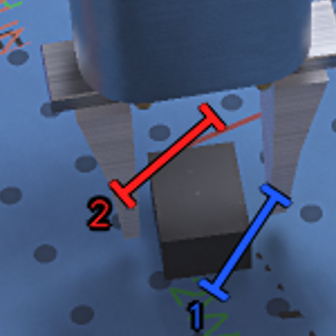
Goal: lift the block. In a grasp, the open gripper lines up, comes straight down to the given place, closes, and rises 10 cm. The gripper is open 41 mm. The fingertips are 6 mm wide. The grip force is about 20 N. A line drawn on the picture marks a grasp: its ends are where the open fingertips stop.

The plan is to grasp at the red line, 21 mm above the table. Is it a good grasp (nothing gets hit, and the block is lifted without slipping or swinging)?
No.
